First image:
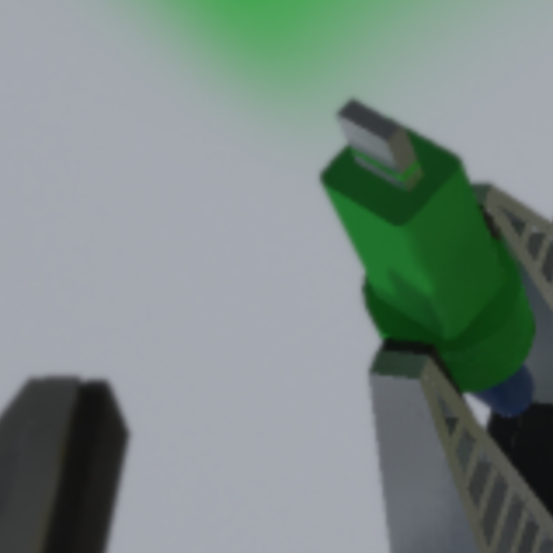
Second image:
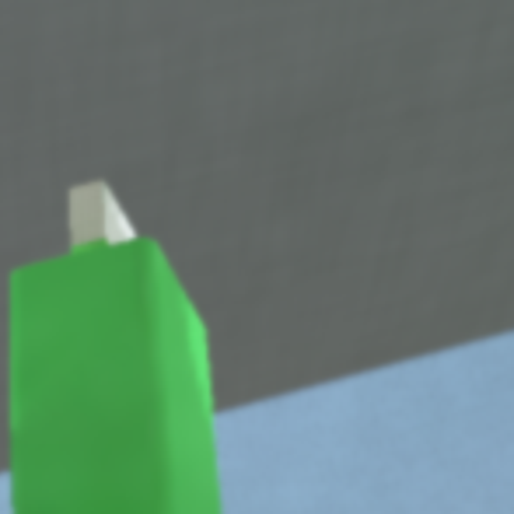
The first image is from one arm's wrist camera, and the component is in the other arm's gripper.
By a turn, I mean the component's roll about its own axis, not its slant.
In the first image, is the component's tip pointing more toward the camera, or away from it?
toward

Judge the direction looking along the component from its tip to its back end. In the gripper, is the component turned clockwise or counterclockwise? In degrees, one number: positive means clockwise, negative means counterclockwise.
23
